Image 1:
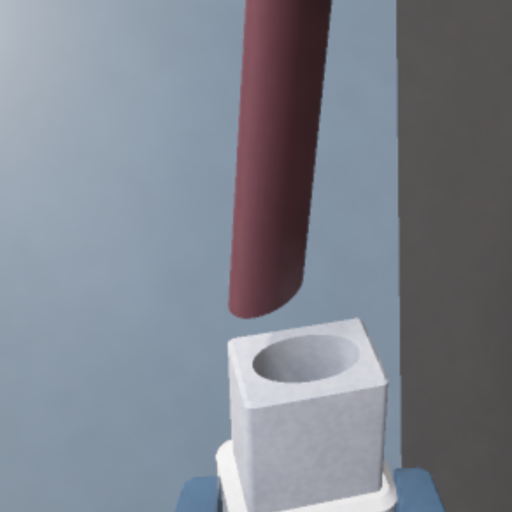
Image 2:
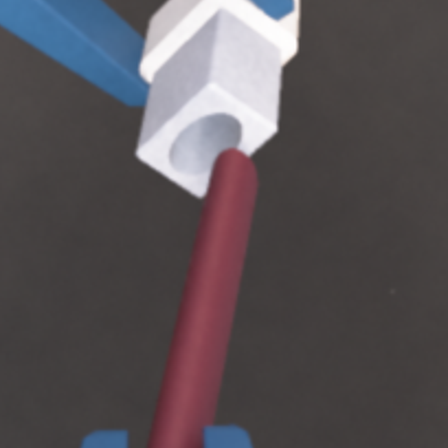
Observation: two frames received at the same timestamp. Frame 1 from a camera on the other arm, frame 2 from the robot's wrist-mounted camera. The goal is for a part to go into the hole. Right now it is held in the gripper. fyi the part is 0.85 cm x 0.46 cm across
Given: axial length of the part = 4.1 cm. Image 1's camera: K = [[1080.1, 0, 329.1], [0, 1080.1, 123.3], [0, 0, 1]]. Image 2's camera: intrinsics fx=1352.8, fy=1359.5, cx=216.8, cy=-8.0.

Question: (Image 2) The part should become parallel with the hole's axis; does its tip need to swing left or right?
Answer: left
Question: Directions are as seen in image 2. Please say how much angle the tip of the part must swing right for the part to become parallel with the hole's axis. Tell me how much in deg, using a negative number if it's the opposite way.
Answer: -4
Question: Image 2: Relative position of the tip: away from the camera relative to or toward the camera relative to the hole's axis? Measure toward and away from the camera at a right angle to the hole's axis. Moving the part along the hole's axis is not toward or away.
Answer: toward
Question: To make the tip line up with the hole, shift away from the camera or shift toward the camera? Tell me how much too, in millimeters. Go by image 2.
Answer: 1.6 mm away
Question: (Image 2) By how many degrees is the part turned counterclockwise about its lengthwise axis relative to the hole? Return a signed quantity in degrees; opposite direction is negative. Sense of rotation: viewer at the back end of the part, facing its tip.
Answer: +39
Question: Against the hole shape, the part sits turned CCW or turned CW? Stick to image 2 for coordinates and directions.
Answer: CCW
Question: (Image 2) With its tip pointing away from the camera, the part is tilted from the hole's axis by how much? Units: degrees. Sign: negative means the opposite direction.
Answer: -2
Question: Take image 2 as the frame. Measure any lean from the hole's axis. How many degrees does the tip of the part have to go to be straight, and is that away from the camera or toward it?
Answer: 2°, away from the camera
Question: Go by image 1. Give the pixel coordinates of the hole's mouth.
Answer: (306, 358)
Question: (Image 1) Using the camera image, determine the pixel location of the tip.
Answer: (266, 294)
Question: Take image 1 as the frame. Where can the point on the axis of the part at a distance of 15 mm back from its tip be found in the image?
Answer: (278, 148)
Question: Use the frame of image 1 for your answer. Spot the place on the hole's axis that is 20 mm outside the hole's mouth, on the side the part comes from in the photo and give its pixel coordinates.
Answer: (308, 166)
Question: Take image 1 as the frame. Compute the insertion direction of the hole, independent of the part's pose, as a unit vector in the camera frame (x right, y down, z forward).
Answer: [-0.02, 0.86, 0.51]
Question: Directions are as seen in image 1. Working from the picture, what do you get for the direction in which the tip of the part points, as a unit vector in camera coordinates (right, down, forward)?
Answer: [-0.09, 0.84, 0.53]
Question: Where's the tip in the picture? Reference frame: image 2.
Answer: (234, 178)
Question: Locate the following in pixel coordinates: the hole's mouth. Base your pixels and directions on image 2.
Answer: (205, 144)
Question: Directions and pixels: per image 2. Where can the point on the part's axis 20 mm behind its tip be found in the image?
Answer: (200, 340)
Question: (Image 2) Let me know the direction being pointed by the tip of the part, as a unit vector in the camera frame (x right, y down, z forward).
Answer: [0.15, -0.57, 0.81]
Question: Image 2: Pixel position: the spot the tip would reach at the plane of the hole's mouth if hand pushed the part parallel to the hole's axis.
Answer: (239, 136)
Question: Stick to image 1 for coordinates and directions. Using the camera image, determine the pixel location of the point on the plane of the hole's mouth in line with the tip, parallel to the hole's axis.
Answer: (267, 349)
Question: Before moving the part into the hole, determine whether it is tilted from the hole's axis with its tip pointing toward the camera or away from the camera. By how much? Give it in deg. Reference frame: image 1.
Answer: 1° away
